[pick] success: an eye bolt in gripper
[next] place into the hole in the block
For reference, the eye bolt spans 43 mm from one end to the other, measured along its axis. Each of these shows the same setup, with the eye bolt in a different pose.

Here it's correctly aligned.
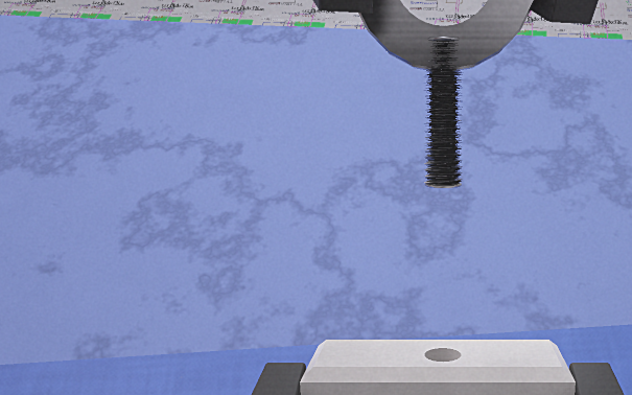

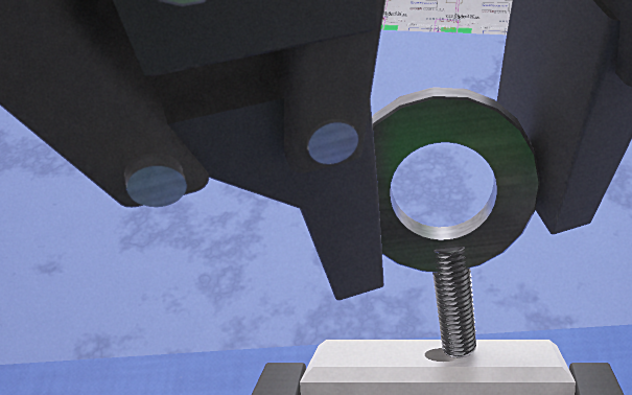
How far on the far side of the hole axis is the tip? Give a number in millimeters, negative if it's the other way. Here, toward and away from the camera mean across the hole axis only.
1
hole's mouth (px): [442, 354]
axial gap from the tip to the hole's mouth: 1 mm

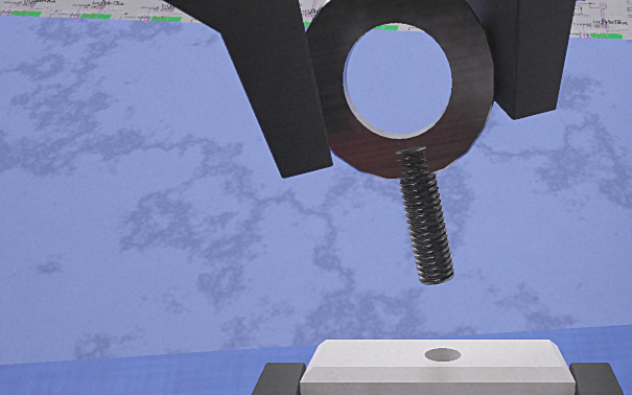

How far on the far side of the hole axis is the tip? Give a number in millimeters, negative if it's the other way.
-2
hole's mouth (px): [442, 354]
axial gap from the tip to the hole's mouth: 14 mm

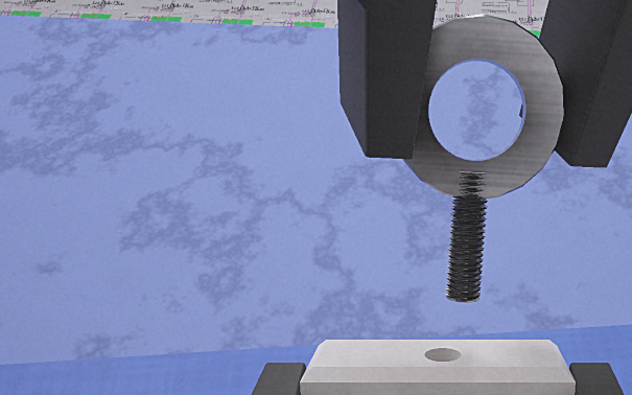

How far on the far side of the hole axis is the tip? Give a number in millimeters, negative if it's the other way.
2
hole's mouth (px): [442, 354]
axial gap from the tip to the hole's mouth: 9 mm

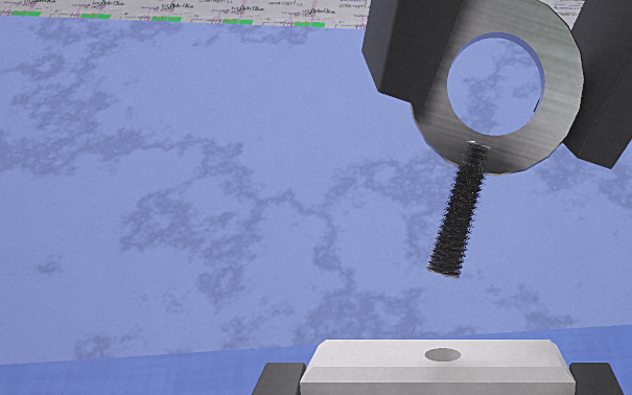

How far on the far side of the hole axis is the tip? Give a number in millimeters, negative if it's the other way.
0
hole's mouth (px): [442, 354]
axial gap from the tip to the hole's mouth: 14 mm

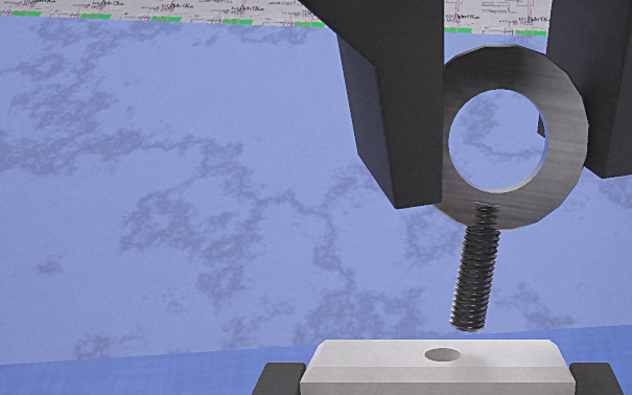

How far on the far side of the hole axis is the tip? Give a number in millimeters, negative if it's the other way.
0
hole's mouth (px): [442, 354]
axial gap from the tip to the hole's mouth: 5 mm

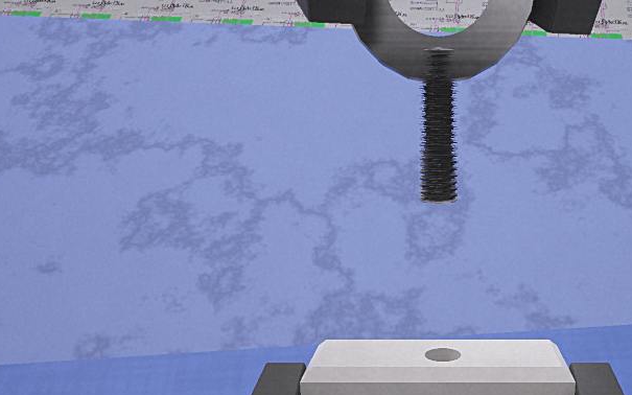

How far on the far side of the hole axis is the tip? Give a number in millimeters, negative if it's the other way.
-4
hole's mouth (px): [442, 354]
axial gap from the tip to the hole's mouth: 26 mm

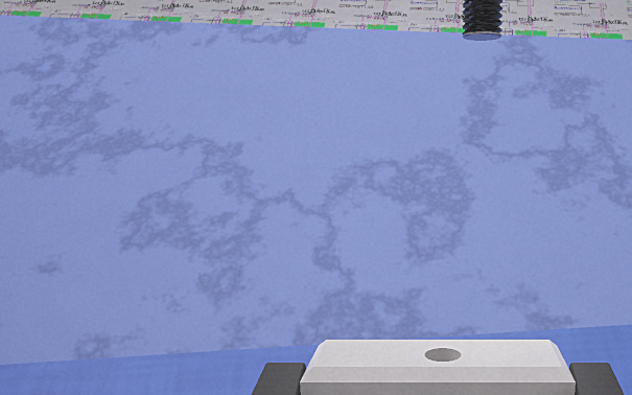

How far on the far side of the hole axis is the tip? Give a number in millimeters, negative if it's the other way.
1
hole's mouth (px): [442, 354]
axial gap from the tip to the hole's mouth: 49 mm
